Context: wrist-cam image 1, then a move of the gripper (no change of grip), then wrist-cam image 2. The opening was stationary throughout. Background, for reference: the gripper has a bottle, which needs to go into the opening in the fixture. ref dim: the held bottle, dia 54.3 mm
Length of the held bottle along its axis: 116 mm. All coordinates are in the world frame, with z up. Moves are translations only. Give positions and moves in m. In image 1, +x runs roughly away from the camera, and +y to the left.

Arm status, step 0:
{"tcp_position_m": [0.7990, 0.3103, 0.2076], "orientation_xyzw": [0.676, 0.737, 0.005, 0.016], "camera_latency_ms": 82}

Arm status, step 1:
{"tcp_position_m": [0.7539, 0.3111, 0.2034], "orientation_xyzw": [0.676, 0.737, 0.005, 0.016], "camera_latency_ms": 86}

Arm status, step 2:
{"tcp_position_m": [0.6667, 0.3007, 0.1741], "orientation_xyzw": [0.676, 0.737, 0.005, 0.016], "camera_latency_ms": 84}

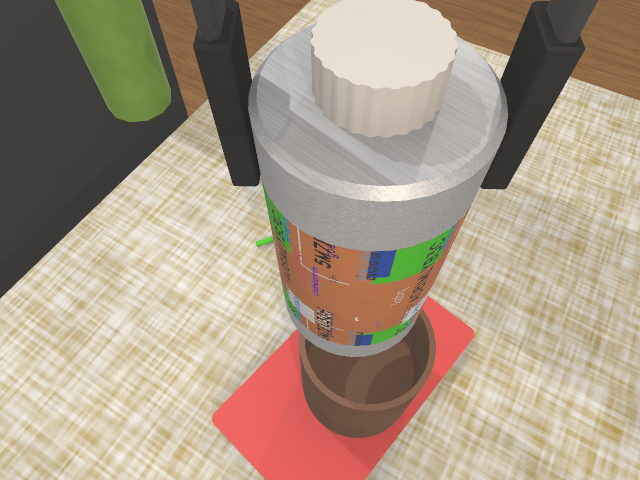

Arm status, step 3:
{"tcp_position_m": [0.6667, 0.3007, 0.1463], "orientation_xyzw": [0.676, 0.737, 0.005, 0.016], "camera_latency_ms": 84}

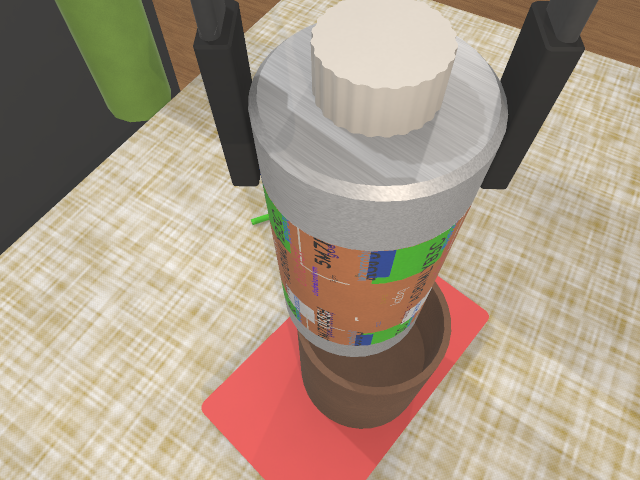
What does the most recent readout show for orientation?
[0.676, 0.737, 0.005, 0.016]
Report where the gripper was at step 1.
[0.7539, 0.3111, 0.2034]
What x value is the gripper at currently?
0.6667
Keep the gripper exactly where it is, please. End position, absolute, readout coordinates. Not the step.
[0.6667, 0.3007, 0.1463]
